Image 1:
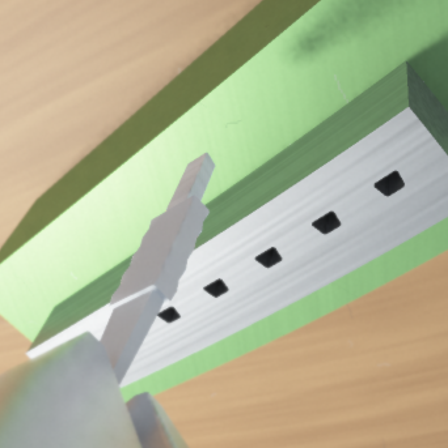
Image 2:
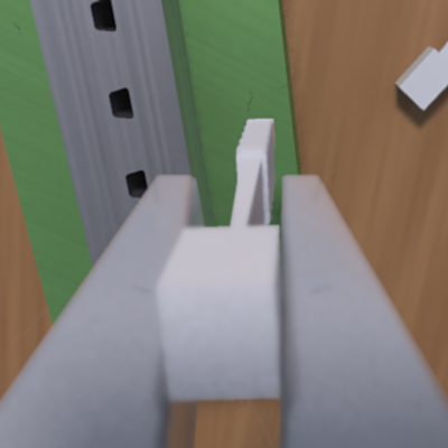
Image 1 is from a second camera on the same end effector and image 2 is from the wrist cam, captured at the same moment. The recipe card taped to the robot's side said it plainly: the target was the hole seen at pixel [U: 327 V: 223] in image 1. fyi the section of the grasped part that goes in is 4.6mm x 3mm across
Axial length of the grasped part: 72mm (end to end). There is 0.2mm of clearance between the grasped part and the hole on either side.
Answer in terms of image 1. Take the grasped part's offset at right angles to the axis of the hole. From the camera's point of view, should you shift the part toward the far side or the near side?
The far side

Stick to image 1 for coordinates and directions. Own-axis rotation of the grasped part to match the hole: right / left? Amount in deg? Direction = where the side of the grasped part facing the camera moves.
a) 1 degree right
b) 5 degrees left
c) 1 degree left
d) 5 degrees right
b

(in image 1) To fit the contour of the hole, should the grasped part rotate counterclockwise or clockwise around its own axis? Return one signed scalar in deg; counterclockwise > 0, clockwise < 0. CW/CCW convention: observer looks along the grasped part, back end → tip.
+5

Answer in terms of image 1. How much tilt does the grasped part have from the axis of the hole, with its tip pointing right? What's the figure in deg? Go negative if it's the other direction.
0

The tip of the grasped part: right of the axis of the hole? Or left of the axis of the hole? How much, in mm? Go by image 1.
left, 23.0 mm
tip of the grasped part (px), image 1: [202, 164]
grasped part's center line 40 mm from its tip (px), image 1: [123, 336]
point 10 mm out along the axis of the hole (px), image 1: [320, 260]
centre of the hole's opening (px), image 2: [137, 185]
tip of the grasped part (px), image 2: [265, 132]
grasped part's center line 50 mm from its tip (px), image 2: [243, 234]
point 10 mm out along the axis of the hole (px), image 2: [123, 201]
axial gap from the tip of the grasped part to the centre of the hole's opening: 4.0 mm
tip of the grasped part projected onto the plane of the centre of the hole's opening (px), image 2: [266, 128]
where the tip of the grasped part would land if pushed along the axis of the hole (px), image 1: [208, 151]
